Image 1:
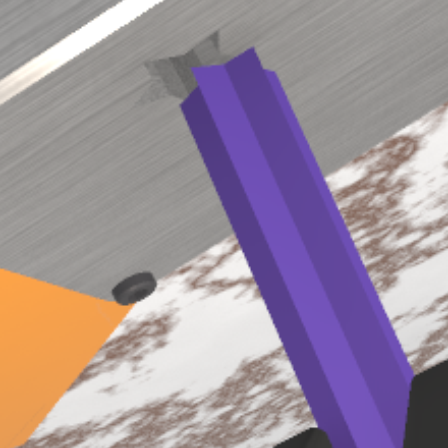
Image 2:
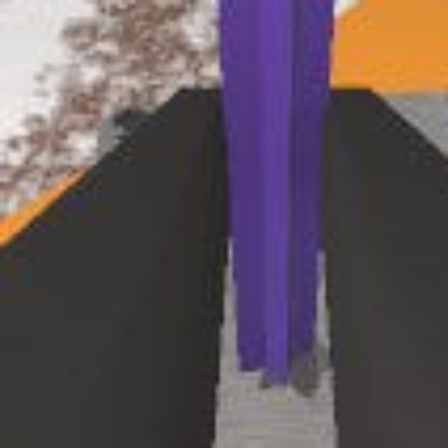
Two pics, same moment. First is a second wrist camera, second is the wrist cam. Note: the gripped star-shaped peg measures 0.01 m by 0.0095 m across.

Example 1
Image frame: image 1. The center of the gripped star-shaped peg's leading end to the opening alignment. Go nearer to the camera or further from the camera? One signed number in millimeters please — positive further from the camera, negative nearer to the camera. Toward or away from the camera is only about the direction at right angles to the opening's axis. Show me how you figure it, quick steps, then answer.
Image 1: tip at (226, 79), opening at (187, 73)
Image 2: tip at (272, 349), opening at (297, 359)
Let g be the gap along the axis, d the offset away from image 1's camera, and s the offset to the right in image 1
s ≈ 2.9 mm
In image 1 it looks 2.3 mm out along the axis: 0.89 g + 0.45 d - 0.01 s = 2.3
In image 2 it looks 1.7 mm out along the axis: 0.49 g + 0.84 d + 0.22 s = 1.7
Solving: g = 2.8 mm, d = -0.4 mm
Final answer: 0.4
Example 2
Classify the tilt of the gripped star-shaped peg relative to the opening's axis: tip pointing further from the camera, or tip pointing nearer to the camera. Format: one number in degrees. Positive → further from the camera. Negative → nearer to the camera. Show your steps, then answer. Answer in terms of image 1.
If it were straight, the gripped star-shaped peg would be seen about 64° from end-on
It's seen about 61° from end-on
Its rear end leans 64 - 61 = 3° nearer to the camera, so its tip points further from the camera
Final answer: 3
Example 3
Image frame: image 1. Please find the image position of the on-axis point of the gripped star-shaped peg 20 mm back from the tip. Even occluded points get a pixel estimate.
(305, 258)
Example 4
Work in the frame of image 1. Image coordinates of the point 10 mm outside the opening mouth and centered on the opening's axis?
(234, 157)
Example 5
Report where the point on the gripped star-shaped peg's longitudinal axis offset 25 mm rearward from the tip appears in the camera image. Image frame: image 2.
(272, 245)
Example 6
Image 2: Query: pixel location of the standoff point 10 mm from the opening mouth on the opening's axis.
(292, 317)
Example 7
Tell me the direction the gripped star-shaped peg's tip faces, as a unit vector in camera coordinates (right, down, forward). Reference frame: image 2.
[-0.02, 0.67, 0.74]
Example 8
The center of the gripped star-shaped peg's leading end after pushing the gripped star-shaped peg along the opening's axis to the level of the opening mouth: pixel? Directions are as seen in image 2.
(274, 360)
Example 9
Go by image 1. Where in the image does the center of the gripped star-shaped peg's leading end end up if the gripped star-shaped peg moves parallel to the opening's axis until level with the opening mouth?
(213, 57)
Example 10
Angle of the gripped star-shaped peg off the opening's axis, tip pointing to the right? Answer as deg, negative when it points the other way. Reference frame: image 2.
-4
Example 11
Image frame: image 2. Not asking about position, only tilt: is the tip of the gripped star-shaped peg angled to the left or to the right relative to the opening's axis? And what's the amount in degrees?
4° left
